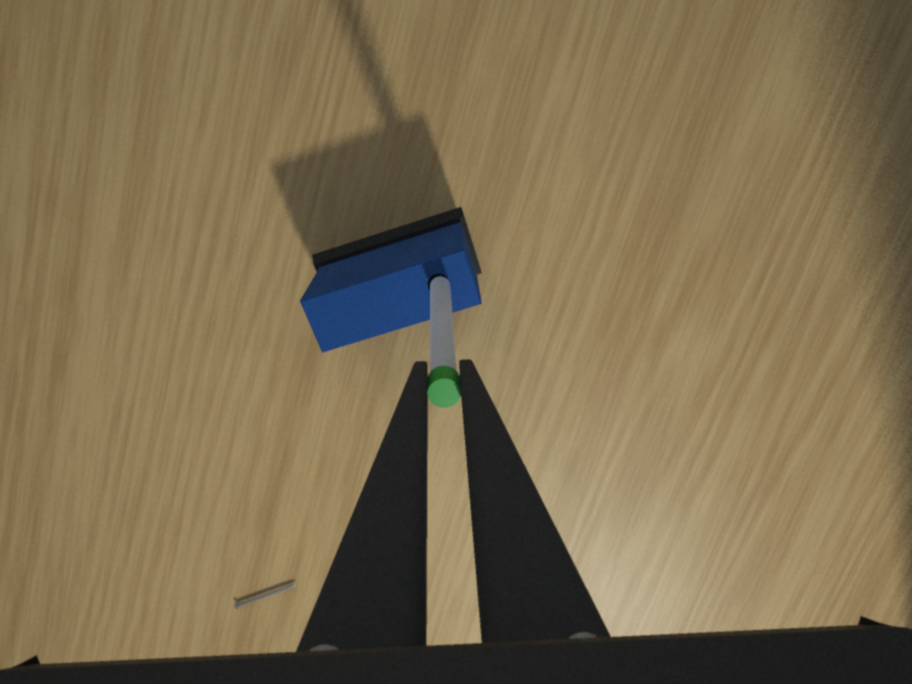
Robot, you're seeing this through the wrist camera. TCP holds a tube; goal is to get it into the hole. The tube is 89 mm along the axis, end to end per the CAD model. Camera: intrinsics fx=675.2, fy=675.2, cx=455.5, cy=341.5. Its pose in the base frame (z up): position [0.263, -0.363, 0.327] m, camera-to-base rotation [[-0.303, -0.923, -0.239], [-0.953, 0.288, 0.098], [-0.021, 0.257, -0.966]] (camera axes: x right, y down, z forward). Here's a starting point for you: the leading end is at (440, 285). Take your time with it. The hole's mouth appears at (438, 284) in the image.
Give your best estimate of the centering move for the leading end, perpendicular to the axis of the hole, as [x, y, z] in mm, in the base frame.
[0.0, 0.7, 0.0]
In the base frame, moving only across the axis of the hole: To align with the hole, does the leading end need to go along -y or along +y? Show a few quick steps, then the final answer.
Move right ≈ -0.7 mm, along [-0.32, -0.95, -0.04]
Move to the far side ≈ 0.2 mm, along [-0.94, 0.32, -0.13]
y: -0.7 × -0.95 + 0.2 × 0.32 = 0.7 mm
Final answer: +y
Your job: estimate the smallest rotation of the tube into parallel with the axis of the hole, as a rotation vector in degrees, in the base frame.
[0, 3, 0]
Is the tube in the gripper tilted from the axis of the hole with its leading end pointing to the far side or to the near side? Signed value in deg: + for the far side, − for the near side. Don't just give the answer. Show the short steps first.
Leading end at (440, 285)
50 mm back along its center line: (442, 336)
If it were straight, that would be at (440, 329)
The difference has a component of 7.4 px to the far side
At about 2.72 px/mm, that's 7.4 / 2.72 = 2.7 mm
Its tail end leans asin(2.7 / 50) = 3° that way, so its leading end points to the near side
Final answer: -3
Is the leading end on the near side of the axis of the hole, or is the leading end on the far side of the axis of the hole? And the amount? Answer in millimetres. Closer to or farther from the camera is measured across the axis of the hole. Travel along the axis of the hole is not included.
Near side, 0.2 mm
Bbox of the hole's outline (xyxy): [427, 273, 449, 294]
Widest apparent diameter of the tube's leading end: 18 px
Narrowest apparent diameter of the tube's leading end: 17 px
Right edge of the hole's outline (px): (449, 284)
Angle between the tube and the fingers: 0°
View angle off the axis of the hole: 18°
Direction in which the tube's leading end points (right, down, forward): [-0.03, -0.43, 0.90]
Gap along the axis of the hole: 2.1 mm
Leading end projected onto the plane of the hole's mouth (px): (440, 283)
